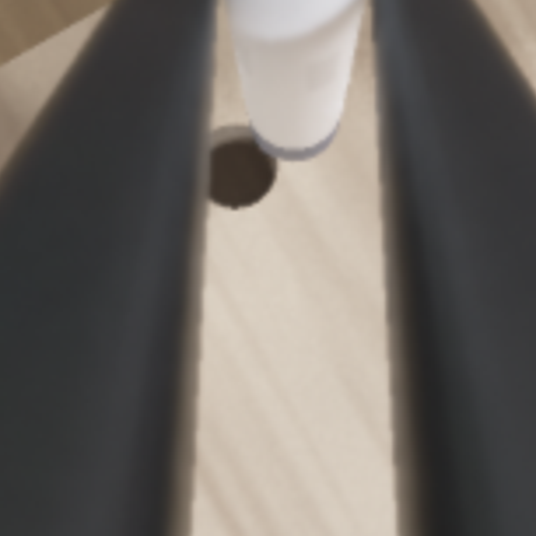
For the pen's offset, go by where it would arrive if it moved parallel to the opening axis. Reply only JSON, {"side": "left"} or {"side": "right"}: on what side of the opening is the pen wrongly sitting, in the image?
{"side": "right"}

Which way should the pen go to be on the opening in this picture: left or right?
left

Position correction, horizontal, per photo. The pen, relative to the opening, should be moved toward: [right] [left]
Left

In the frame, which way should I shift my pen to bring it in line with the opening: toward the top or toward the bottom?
bottom

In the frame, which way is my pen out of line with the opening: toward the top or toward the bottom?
top

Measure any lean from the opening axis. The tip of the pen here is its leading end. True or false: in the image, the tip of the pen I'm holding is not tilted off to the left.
True

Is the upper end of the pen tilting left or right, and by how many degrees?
Left, 2 degrees
